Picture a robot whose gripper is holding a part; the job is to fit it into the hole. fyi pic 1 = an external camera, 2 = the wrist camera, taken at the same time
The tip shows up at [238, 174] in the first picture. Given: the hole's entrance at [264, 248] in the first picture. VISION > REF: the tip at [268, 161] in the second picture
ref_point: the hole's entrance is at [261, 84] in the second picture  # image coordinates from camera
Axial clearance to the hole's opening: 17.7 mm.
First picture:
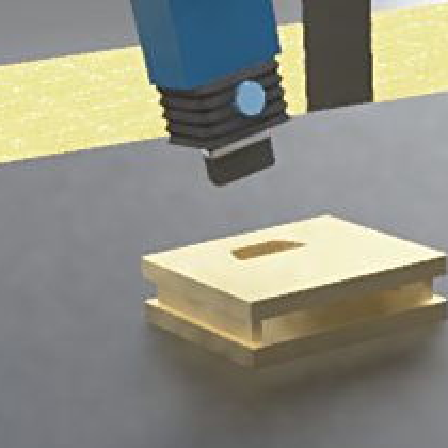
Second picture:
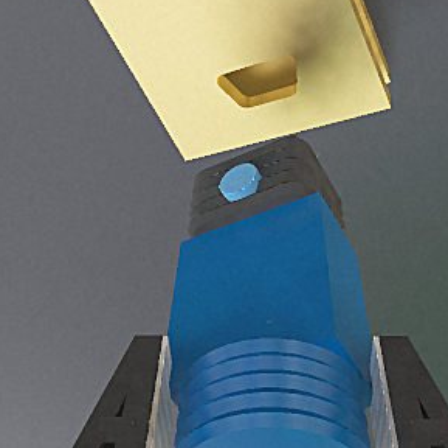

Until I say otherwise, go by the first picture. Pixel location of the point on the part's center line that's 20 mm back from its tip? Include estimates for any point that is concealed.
[222, 98]
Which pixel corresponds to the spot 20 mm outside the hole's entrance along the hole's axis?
[260, 172]
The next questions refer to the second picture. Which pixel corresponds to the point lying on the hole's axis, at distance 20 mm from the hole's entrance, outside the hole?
[247, 131]
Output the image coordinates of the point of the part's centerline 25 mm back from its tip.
[269, 239]
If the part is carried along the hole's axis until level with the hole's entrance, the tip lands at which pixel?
[278, 117]
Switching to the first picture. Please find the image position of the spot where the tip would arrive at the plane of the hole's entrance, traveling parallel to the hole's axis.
[242, 241]
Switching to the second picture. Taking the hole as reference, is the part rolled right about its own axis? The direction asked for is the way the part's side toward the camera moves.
No
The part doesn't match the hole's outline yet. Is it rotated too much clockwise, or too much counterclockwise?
It's rotated too much counterclockwise.
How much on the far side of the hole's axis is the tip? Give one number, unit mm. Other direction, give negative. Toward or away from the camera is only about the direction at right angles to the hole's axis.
8.6
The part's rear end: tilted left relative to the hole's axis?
No
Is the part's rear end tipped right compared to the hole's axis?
Yes
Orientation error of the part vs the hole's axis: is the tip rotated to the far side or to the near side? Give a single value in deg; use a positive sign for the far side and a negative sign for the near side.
3
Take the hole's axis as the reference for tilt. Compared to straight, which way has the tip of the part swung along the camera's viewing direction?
Away from the camera
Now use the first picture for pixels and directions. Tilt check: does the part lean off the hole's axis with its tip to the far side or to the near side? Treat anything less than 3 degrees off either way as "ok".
ok
